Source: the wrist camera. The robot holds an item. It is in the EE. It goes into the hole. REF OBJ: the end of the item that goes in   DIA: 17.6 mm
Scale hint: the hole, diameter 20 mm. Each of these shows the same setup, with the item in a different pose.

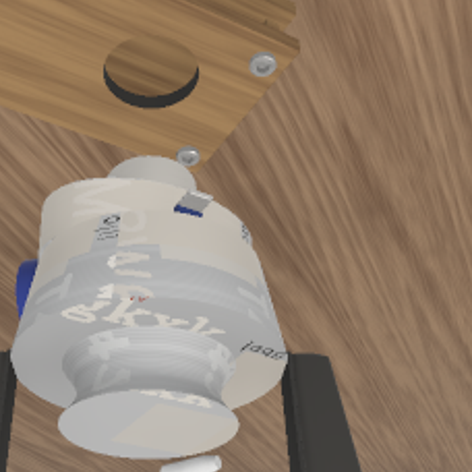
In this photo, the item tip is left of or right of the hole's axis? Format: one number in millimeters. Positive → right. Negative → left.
0.0
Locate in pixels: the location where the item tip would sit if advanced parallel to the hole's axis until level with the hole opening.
(151, 73)
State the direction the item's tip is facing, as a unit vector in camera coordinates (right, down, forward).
[0.00, -0.89, 0.46]

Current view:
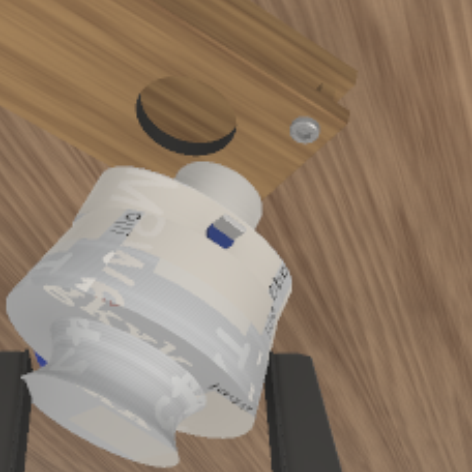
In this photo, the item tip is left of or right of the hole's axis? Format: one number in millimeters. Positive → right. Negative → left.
10.4
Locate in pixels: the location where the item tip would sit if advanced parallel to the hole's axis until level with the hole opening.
(235, 139)
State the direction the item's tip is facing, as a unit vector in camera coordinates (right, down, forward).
[0.43, -0.83, 0.36]

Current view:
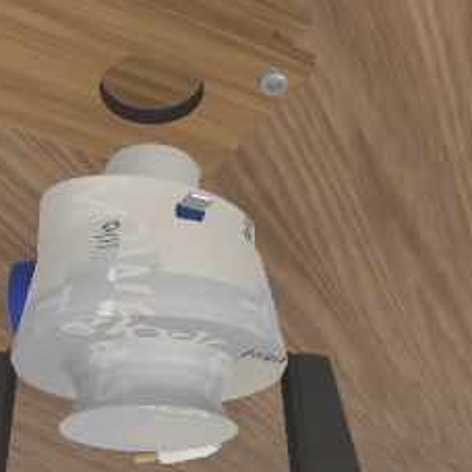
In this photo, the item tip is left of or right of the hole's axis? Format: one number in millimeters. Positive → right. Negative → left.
0.1
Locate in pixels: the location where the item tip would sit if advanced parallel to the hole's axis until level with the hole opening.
(152, 100)
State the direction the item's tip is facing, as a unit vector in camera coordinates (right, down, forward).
[0.01, -0.94, 0.35]

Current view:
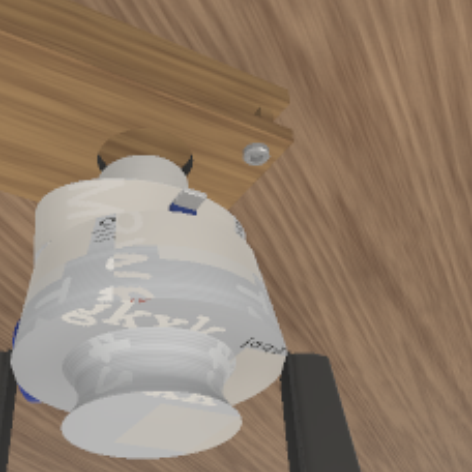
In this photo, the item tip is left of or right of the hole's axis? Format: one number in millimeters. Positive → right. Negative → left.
-0.6
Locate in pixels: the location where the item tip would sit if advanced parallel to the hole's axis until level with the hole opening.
(142, 130)
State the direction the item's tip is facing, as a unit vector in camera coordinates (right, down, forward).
[-0.04, -0.89, 0.45]

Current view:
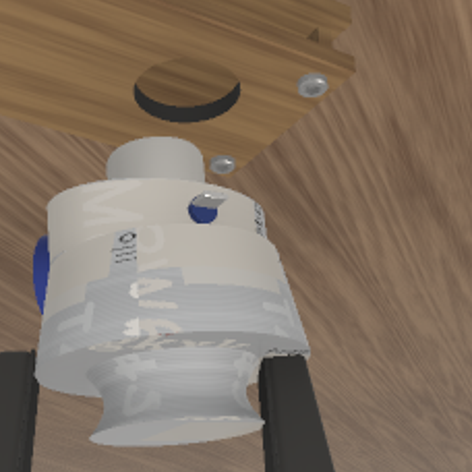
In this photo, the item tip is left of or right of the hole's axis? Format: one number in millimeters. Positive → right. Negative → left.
-6.0
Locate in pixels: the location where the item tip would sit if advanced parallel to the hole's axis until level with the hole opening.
(154, 92)
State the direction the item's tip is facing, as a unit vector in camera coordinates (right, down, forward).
[-0.08, -0.97, 0.25]

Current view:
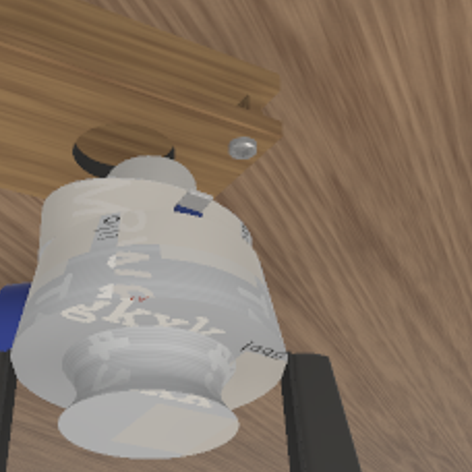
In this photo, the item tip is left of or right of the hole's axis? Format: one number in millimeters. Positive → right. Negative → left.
5.2
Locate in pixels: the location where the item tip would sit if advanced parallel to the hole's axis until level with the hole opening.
(150, 153)
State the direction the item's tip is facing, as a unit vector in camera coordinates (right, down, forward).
[0.00, -0.89, 0.46]

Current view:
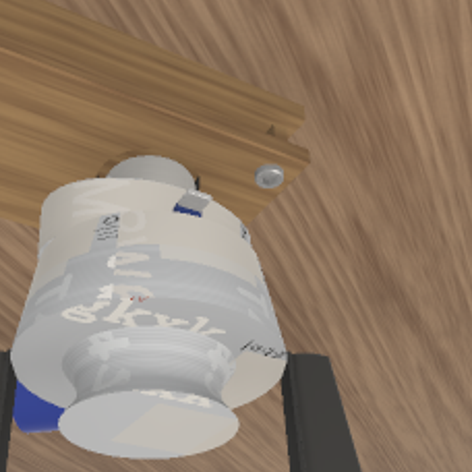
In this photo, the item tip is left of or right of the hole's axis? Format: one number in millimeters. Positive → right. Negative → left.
0.3
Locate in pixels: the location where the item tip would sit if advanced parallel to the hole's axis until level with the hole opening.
(149, 184)
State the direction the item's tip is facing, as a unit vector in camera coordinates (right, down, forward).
[0.00, -0.89, 0.46]
